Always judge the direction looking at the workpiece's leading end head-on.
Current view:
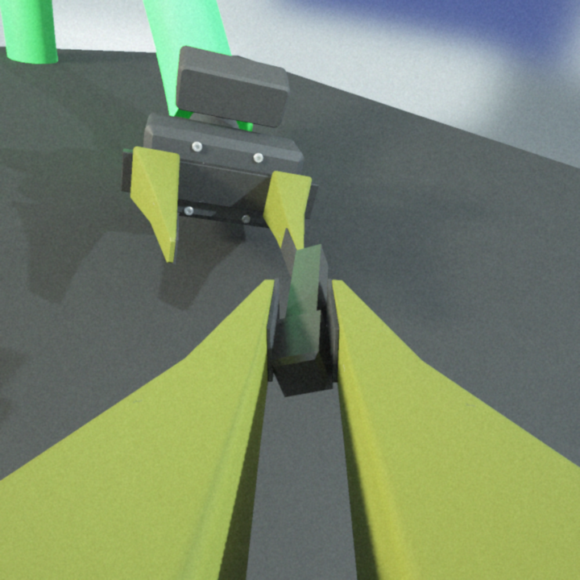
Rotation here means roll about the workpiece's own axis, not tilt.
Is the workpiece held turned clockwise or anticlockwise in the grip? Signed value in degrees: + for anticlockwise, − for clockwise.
-18
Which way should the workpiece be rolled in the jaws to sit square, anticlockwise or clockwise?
Anticlockwise
